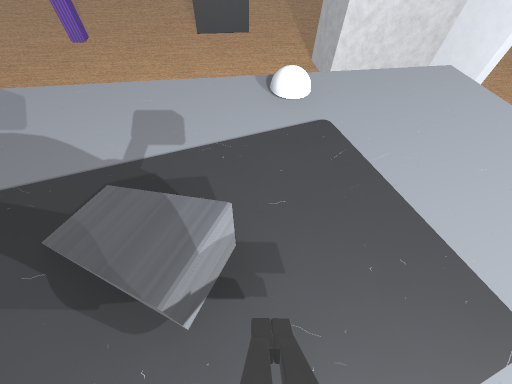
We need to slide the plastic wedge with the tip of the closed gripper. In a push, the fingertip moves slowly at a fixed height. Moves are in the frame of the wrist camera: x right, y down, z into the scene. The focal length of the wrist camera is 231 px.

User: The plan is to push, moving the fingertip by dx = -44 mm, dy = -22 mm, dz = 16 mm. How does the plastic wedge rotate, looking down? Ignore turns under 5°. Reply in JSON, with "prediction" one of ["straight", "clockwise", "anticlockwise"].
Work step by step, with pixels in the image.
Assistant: The push goes from [270, 324] to [188, 268].
In the image, it goes mostly left.
The center of mass is at [153, 244].
The push's line passes through the center of mass.
Pushing left, through the center of mass, slides it with almost no turn.
Answer: {"prediction": "straight"}
